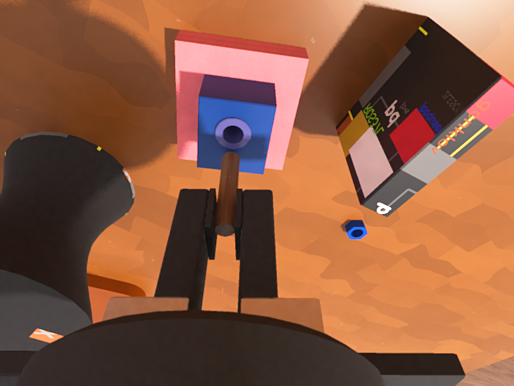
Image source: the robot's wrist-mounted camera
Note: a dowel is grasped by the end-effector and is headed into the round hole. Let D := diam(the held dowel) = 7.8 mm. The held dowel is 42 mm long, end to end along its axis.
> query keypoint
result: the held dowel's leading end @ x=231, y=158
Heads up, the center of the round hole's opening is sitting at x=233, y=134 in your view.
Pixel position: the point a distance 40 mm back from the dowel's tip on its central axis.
x=225, y=225

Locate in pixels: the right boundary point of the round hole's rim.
x=243, y=135

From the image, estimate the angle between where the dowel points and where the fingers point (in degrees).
0°

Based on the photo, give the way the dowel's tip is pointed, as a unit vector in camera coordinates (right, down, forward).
[0.00, -0.68, 0.73]

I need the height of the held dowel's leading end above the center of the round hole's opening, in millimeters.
3 mm

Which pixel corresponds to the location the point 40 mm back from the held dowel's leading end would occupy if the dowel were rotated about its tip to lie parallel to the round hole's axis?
x=225, y=225

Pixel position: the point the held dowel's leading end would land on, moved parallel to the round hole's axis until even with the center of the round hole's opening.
x=231, y=154

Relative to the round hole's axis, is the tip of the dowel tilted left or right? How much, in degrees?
0°

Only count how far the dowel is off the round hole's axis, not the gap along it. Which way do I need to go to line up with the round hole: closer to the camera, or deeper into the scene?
Closer to the camera.

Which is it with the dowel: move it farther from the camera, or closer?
Move it closer to the camera, 11 mm.

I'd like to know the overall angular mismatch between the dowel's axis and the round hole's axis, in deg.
0°
